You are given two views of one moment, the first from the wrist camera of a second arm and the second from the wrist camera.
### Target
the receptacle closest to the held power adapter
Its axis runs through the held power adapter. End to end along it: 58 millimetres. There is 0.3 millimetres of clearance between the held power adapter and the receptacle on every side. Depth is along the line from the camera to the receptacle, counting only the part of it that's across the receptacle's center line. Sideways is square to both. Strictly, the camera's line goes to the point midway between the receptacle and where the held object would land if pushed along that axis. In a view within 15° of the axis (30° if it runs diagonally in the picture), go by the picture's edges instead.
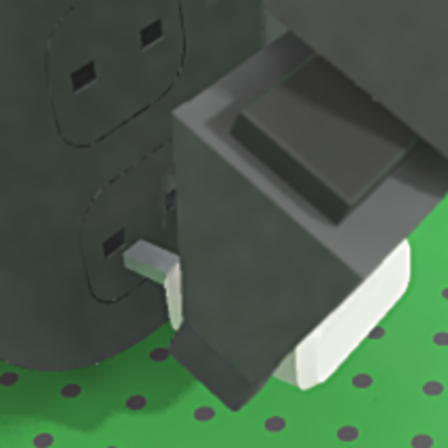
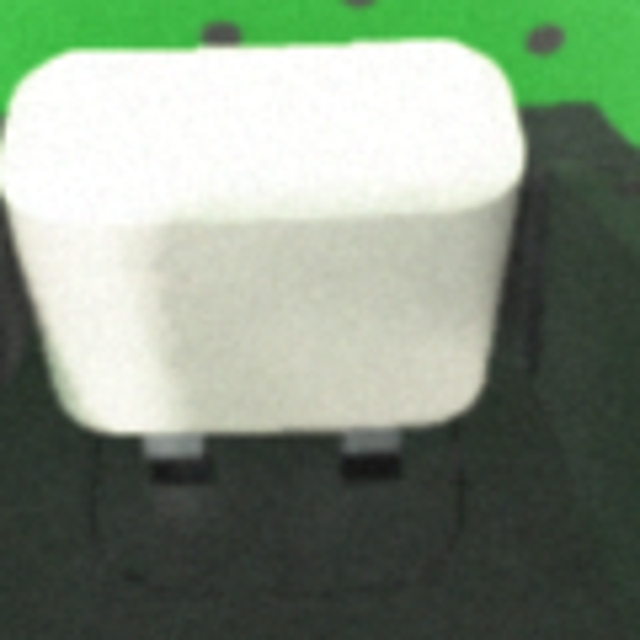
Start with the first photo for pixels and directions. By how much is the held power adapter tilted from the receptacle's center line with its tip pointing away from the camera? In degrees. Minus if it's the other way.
-1
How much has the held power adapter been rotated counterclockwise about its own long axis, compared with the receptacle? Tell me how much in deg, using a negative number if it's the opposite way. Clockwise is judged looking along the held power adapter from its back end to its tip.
0
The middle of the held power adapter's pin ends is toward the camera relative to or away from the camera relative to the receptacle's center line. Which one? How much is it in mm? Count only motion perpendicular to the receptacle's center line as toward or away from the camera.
away, 1 mm
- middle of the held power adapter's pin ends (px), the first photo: [161, 227]
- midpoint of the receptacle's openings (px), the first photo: [145, 220]
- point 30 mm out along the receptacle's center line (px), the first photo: [243, 262]
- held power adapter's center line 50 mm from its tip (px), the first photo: [336, 300]
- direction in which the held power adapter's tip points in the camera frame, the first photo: [-0.72, -0.19, 0.66]
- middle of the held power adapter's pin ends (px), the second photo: [272, 442]
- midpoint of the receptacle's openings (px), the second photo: [276, 466]
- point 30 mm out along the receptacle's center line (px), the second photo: [277, 331]
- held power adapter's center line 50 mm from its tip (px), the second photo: [261, 167]
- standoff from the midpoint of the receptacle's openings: 5 mm
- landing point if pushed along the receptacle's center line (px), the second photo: [272, 460]
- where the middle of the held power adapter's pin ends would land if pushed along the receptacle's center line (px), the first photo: [147, 221]
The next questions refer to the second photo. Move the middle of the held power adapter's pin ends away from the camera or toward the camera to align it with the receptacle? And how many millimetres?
toward, 1 mm
